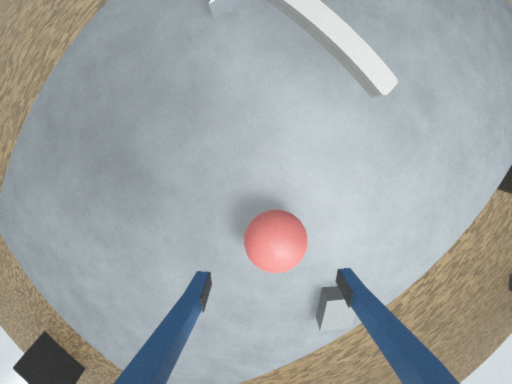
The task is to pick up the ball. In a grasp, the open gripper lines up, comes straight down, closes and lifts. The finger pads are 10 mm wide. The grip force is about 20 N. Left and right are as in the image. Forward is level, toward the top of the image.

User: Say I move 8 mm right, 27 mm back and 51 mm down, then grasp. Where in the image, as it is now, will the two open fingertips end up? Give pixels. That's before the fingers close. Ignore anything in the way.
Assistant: [234, 269] and [323, 267]

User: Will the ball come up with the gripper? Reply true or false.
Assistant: false

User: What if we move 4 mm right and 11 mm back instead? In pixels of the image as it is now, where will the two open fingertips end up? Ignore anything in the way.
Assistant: [218, 291] and [339, 287]

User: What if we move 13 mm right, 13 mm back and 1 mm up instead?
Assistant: [233, 296] and [352, 290]

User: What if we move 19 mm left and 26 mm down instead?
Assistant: [192, 256] and [300, 256]

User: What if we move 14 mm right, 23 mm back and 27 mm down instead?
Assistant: [239, 283] and [338, 279]
